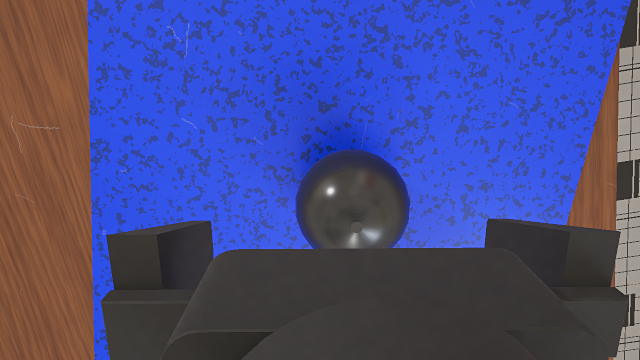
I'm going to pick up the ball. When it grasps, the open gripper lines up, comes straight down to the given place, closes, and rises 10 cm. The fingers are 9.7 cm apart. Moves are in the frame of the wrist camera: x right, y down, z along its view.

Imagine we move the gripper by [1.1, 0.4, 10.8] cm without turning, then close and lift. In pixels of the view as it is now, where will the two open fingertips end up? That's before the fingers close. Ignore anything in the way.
[275, 221] and [436, 220]

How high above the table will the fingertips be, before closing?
4.2 cm

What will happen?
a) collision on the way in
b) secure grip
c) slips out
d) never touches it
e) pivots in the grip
b

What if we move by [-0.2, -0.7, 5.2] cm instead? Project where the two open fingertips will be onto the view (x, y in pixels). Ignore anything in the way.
[234, 210] and [438, 209]

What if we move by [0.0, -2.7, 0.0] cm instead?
[212, 163] and [485, 162]

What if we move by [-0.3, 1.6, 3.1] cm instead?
[222, 265] and [449, 264]

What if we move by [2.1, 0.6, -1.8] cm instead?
[264, 265] and [572, 263]
